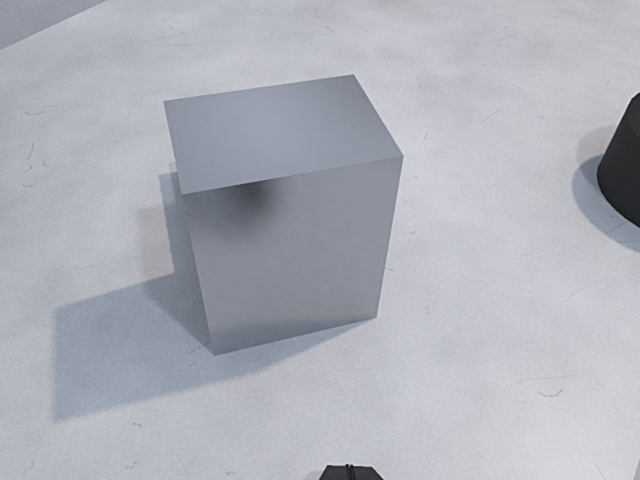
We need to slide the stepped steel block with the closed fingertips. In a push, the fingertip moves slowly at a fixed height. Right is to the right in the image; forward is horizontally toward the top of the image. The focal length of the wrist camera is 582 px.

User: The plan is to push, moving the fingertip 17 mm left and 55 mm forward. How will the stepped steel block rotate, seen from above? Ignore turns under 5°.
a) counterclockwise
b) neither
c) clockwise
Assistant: b

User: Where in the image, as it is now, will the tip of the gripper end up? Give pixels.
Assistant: (290, 300)

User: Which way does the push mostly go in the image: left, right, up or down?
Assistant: up

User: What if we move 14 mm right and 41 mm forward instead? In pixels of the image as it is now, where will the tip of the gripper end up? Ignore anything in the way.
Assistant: (389, 339)
